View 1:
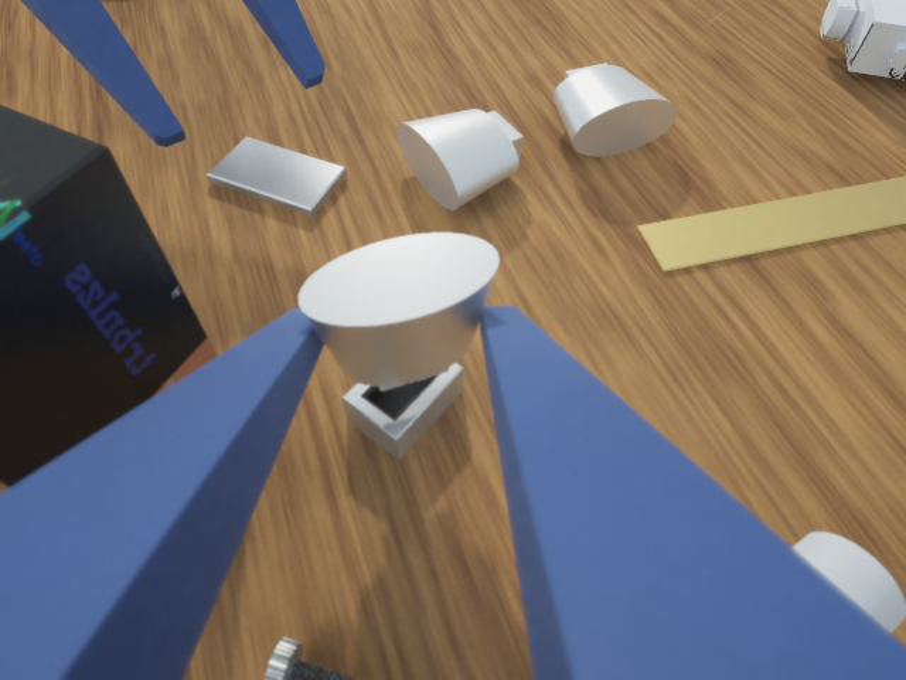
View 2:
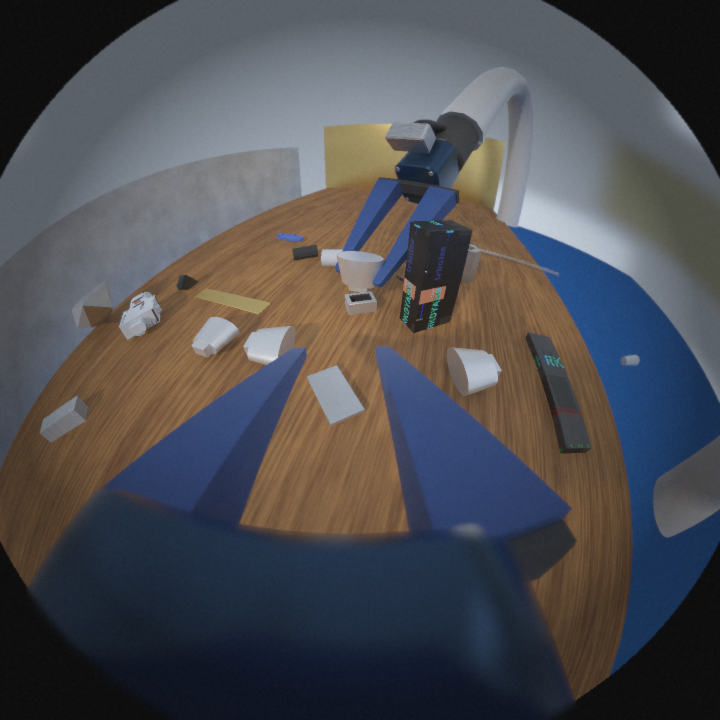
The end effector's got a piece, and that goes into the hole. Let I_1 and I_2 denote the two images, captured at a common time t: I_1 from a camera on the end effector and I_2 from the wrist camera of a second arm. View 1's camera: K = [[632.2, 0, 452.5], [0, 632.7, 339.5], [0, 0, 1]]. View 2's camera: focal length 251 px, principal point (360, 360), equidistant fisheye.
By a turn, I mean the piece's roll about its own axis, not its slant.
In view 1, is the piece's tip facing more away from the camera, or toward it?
Away

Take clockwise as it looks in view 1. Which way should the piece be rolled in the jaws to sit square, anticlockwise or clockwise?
Clockwise
